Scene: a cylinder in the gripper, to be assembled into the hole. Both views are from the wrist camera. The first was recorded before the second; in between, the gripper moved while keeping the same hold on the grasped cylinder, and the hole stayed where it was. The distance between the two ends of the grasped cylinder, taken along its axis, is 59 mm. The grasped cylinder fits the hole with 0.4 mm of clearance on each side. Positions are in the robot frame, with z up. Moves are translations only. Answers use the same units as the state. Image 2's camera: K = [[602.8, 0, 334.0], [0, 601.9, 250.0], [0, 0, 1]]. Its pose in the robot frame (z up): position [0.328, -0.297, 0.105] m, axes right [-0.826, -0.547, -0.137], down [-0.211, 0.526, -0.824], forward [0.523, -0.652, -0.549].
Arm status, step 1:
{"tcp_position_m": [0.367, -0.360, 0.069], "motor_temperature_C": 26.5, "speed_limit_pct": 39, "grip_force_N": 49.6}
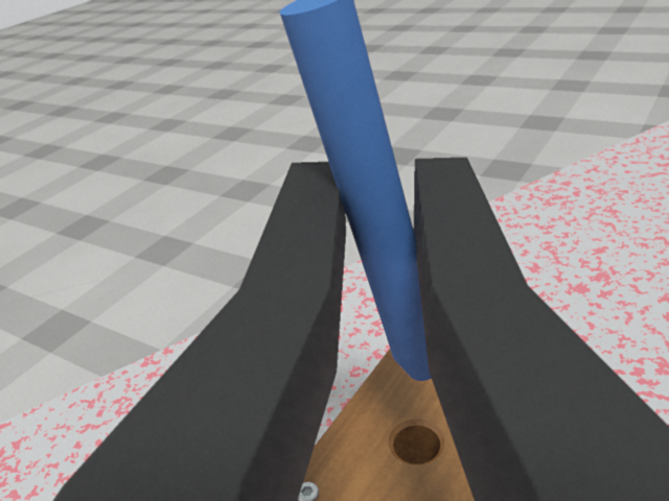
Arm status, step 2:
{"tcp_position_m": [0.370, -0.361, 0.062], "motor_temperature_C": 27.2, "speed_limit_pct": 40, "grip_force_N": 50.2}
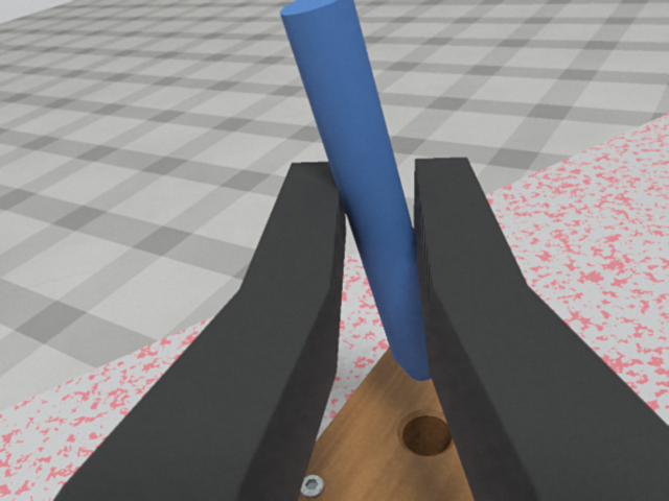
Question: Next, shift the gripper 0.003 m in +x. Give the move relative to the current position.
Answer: [0.003, 0.000, 0.000]
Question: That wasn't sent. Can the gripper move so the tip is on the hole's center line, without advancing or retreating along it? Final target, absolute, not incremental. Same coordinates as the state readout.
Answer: [0.371, -0.363, 0.062]
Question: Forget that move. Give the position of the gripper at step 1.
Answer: [0.367, -0.360, 0.069]
